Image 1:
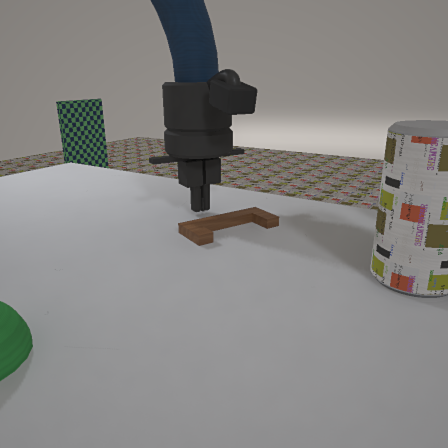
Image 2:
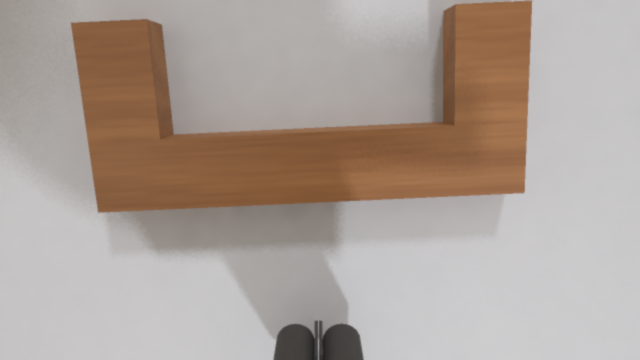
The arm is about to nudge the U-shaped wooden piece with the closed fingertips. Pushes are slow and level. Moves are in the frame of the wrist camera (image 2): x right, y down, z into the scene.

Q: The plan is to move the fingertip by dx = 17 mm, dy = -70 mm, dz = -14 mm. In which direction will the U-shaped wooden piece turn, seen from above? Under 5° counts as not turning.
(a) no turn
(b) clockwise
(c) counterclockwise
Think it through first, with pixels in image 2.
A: The push goes from (318, 346) to (392, 67).
In image 2, it goes mostly up.
The center of mass is at (307, 133).
The push's line passes right of the center of mass.
Pushing up, right of the center of mass, turns it counterclockwise.
Answer: c
